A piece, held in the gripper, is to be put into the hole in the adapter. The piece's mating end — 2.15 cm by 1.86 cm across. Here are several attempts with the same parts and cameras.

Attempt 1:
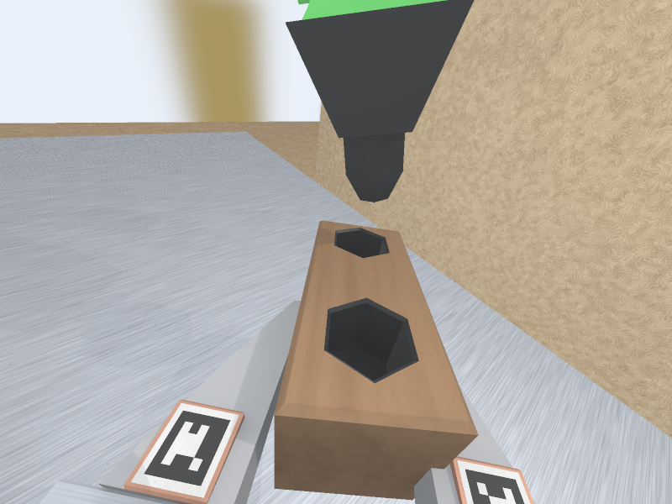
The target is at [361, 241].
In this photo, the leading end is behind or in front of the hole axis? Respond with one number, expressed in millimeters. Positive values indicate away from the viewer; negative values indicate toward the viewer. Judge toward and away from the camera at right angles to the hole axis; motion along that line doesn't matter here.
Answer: -7
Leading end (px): [373, 196]
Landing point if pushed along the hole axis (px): [361, 248]

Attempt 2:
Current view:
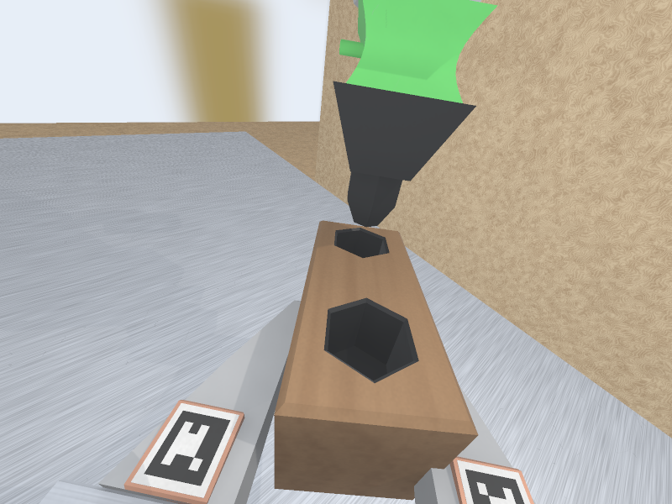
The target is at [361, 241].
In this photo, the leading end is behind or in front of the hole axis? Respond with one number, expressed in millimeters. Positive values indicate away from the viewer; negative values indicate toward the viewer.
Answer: 0
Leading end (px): [365, 221]
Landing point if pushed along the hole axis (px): [361, 240]

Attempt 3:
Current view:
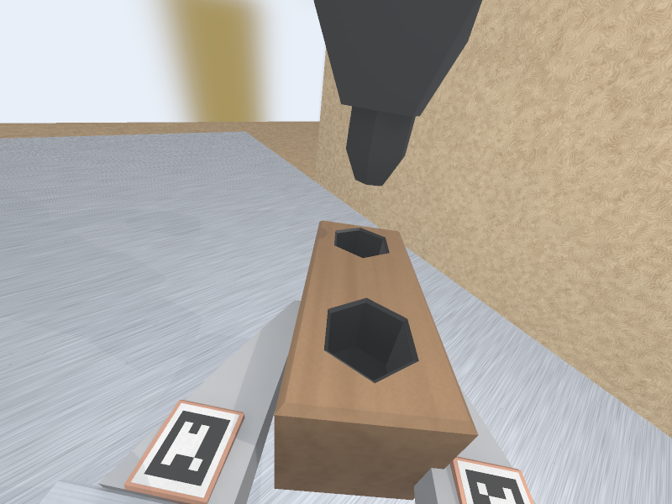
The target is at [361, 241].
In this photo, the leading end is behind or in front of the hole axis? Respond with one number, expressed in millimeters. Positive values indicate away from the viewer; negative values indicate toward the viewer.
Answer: -5
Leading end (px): [370, 181]
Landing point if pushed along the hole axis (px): [356, 245]

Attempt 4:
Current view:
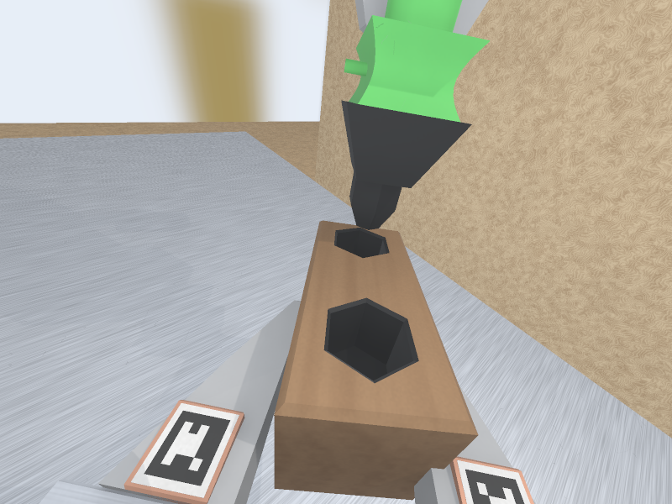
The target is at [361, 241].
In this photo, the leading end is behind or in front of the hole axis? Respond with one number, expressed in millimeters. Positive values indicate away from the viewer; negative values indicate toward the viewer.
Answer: 6
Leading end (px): [366, 224]
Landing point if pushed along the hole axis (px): [364, 235]

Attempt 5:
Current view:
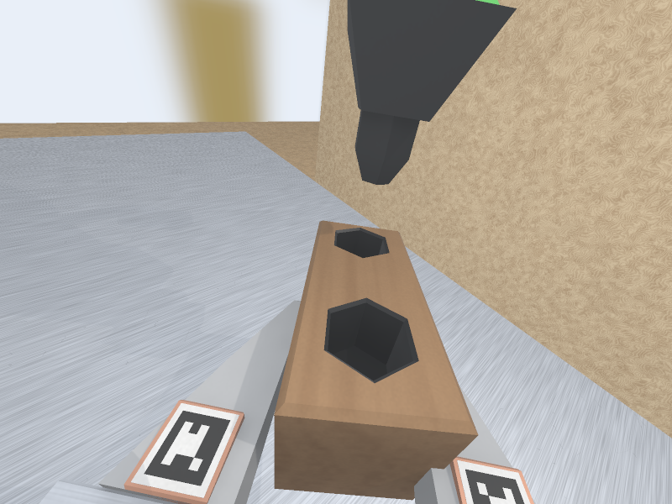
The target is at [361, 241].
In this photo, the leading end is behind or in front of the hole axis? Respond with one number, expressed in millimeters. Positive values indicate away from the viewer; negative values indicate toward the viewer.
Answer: 0
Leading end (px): [374, 180]
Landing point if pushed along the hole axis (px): [361, 241]

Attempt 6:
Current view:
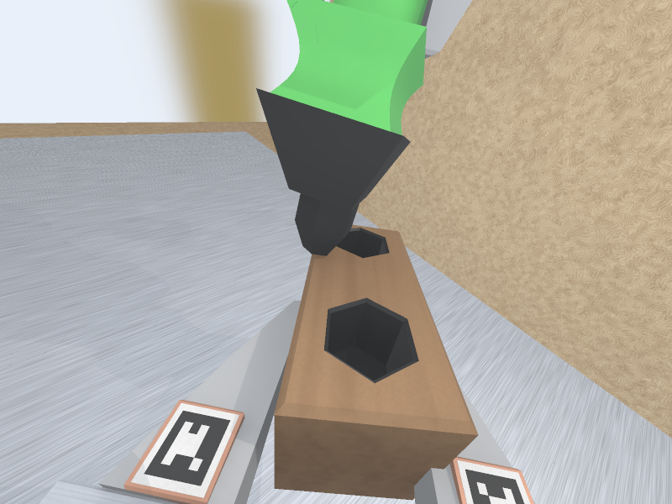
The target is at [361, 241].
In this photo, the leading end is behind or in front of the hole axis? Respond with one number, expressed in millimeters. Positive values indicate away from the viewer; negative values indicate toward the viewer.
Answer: -14
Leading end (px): [317, 248]
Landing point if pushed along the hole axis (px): [316, 251]

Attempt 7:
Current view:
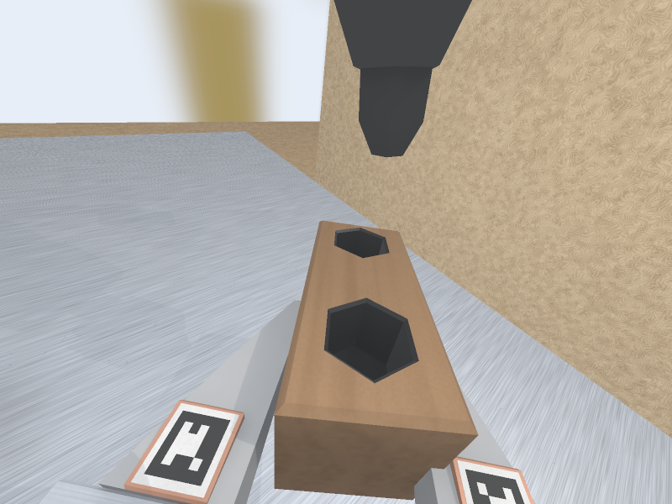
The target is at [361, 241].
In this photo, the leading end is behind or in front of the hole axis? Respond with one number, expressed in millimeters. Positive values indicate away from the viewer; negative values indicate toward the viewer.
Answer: -7
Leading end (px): [387, 153]
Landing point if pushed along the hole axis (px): [364, 250]

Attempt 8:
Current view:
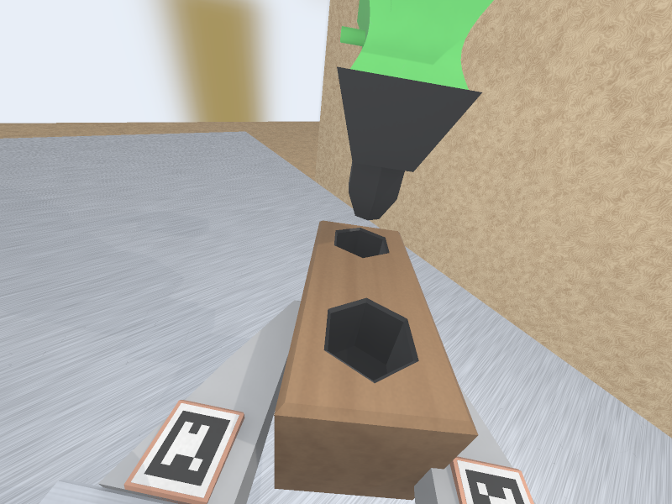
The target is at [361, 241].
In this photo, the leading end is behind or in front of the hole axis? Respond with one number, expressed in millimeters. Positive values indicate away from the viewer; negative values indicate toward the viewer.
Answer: 1
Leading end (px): [366, 214]
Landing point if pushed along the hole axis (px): [361, 240]
